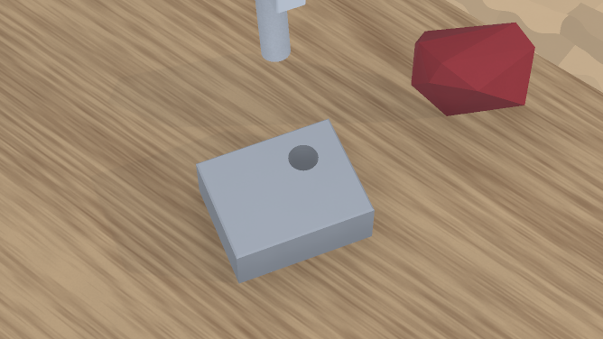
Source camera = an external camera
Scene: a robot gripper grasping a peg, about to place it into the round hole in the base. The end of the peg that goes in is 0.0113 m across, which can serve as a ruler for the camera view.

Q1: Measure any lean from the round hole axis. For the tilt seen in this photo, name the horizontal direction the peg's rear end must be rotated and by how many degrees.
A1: Right, 3.3°
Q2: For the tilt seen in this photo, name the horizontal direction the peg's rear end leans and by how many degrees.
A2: Left, 3.3°
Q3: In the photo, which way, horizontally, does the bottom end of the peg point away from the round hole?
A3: Right
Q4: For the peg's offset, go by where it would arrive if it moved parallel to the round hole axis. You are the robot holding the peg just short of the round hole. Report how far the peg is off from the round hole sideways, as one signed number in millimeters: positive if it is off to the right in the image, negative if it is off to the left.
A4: -10.3 mm
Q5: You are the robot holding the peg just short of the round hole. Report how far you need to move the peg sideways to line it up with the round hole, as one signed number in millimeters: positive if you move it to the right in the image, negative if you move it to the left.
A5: +10.3 mm
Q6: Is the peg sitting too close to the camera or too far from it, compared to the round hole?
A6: Too far
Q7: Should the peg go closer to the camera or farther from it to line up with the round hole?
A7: Closer
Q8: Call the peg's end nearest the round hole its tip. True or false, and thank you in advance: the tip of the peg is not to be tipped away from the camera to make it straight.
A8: False
